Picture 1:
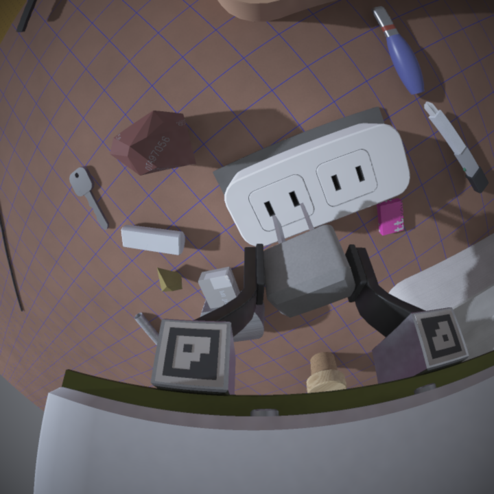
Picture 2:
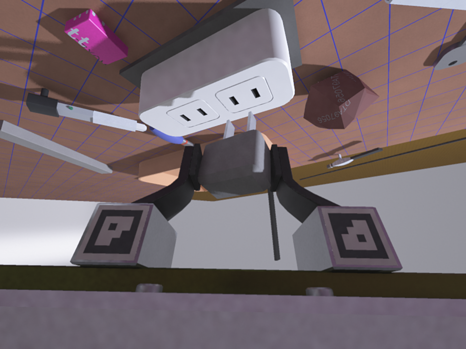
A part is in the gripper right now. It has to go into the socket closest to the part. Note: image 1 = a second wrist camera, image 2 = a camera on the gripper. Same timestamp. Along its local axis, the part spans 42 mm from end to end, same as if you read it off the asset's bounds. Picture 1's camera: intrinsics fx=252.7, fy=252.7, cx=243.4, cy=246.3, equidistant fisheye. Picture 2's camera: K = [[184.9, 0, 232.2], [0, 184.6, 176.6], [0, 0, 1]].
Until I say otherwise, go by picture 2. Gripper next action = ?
Swing the part's back end 7° right and 21° farther from the camera, pivoting on its tip. Turn it 4° clockwise, as seen from its back end. Move the part 2.7 mm right. Then push it straight in.
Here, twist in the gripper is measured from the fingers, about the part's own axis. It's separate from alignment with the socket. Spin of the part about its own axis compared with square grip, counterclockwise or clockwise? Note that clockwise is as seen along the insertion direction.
Counterclockwise
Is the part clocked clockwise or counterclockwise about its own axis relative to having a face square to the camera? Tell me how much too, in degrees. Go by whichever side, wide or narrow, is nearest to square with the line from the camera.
33° counterclockwise
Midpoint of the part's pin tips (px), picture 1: [289, 213]
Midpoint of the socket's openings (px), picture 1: [282, 203]
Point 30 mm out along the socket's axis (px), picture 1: [286, 228]
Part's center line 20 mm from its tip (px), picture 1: [300, 248]
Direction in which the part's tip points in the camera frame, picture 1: [-0.07, -0.73, 0.67]
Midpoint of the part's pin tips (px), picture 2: [241, 119]
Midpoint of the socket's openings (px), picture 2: [244, 97]
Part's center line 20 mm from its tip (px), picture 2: [237, 147]
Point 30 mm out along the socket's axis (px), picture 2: [248, 148]
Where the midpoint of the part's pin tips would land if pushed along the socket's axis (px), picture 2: [239, 97]
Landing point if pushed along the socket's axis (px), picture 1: [287, 204]
